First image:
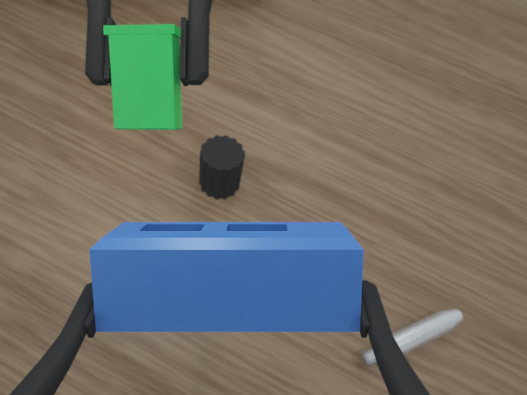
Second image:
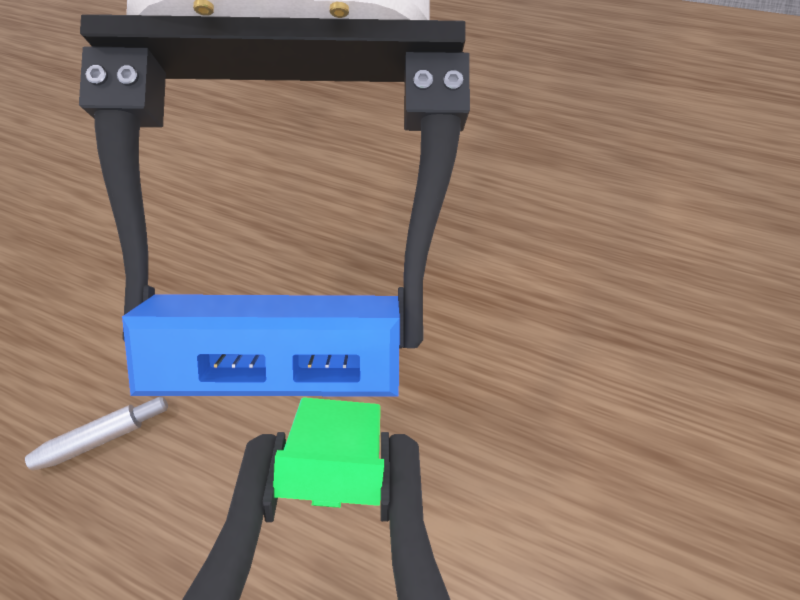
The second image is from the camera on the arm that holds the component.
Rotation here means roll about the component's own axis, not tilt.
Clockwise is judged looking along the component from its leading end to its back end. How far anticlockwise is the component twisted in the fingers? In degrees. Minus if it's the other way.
+5
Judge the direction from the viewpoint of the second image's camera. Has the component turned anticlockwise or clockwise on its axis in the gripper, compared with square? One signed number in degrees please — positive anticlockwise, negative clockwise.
-5
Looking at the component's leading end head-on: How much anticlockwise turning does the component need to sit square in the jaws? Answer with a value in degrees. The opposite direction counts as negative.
-5
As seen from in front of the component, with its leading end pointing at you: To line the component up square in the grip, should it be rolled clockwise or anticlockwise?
clockwise
